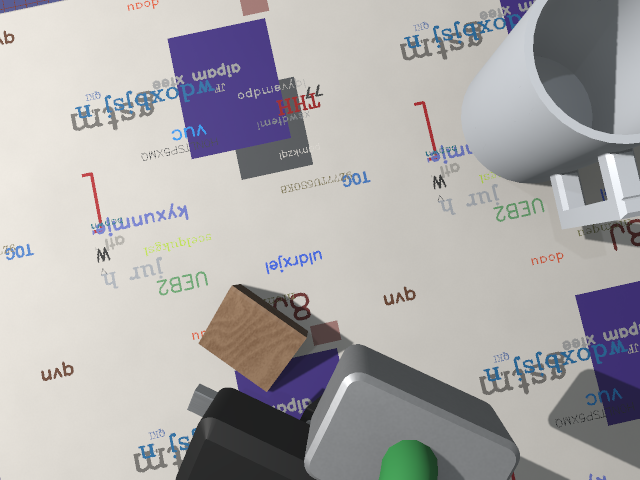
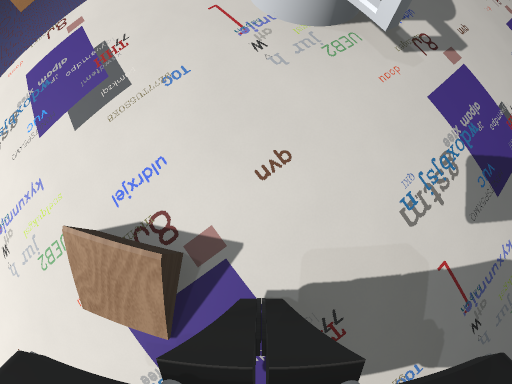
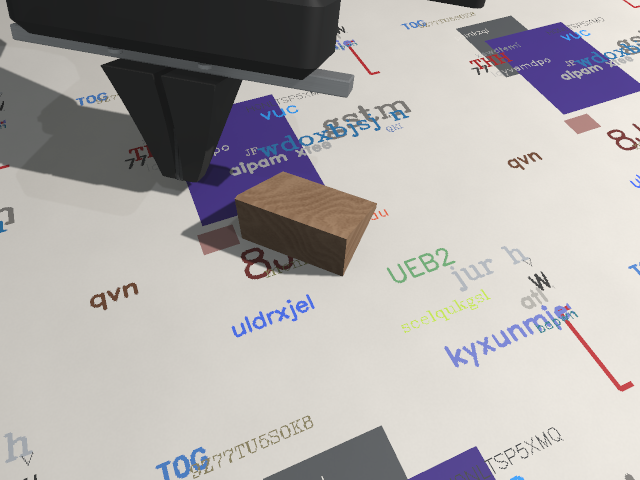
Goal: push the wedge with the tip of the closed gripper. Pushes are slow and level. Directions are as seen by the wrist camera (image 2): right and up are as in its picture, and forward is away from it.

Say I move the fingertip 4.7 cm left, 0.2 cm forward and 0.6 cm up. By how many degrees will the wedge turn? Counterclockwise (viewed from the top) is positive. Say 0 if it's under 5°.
0
